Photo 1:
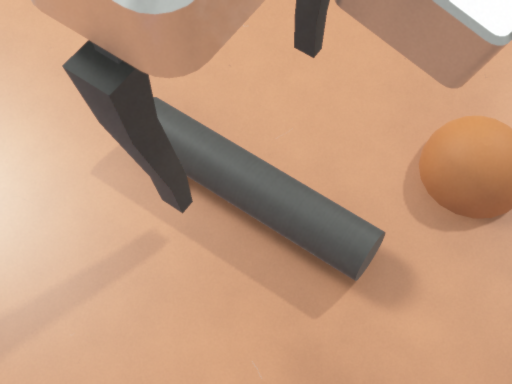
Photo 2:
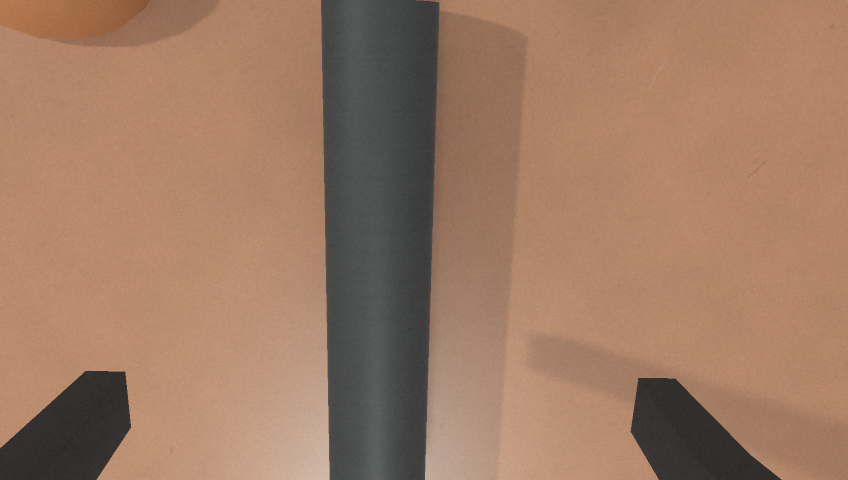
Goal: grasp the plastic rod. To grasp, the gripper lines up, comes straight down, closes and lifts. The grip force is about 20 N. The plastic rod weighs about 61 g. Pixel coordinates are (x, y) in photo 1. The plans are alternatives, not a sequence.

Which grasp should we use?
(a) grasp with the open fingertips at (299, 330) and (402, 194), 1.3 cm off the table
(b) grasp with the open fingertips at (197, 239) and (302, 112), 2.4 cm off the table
(a)
